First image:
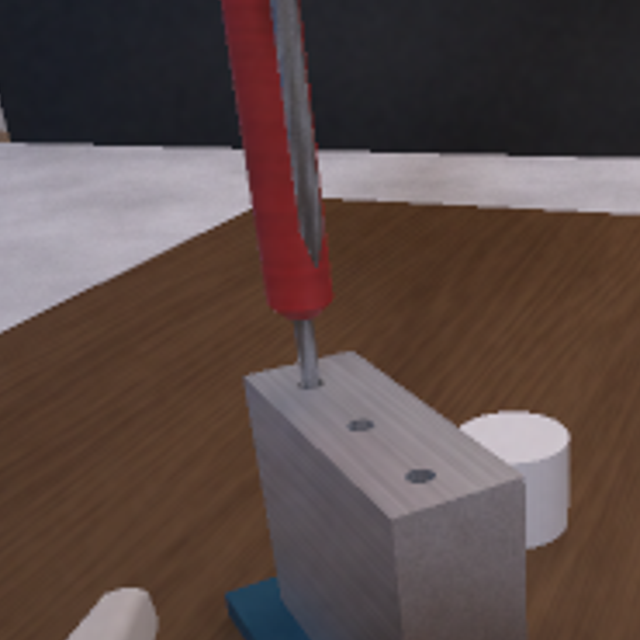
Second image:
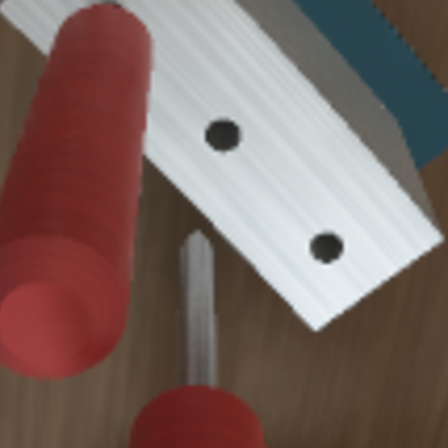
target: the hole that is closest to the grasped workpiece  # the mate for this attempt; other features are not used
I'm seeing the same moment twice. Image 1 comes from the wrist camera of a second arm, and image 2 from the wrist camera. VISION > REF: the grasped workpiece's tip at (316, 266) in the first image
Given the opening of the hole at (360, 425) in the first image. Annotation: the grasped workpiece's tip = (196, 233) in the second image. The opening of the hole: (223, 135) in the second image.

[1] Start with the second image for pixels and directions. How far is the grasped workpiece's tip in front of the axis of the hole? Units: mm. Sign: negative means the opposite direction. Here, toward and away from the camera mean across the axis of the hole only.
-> -2
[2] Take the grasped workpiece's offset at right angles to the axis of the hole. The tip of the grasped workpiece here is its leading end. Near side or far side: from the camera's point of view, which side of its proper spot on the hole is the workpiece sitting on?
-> Far side
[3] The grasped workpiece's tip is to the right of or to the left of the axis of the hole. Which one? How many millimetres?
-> left, 3 mm
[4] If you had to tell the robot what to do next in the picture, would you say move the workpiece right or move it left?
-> I'd say move it right.
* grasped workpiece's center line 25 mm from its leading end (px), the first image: (288, 41)
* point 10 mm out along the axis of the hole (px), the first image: (353, 356)
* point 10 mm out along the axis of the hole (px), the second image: (224, 167)
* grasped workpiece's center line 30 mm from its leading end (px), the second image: (196, 389)
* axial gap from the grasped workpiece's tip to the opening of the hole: 22 mm
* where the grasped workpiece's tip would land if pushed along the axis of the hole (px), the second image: (196, 153)
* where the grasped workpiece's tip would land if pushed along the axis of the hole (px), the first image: (336, 431)
